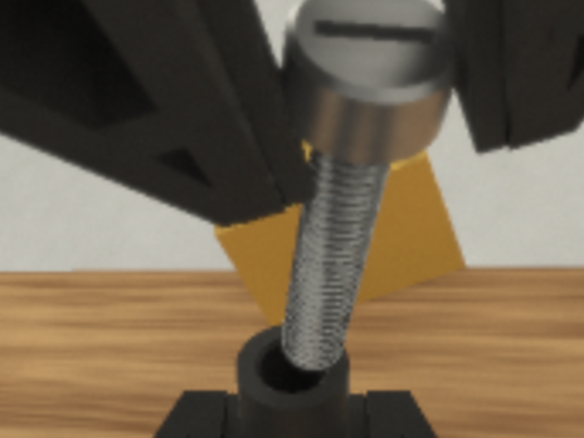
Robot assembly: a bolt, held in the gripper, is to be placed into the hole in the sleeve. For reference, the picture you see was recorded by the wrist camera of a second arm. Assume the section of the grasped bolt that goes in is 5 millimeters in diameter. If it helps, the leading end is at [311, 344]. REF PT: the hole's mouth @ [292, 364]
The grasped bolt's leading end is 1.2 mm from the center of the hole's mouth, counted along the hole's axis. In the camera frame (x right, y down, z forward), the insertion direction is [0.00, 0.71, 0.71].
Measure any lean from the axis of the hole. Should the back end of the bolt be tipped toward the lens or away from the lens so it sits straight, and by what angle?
Away from the lens, 10°
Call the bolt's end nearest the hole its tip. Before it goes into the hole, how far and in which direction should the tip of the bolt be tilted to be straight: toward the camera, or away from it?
10° toward the camera
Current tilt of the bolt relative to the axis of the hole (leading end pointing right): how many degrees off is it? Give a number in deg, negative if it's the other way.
-7
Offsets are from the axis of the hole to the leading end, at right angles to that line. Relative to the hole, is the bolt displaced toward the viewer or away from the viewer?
Away from the viewer
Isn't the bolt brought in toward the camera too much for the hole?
No
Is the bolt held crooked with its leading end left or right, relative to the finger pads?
Left
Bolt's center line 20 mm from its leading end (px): [347, 169]
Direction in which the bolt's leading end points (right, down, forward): [-0.12, 0.57, 0.81]
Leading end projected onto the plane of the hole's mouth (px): [311, 354]
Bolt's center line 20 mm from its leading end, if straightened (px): [308, 130]
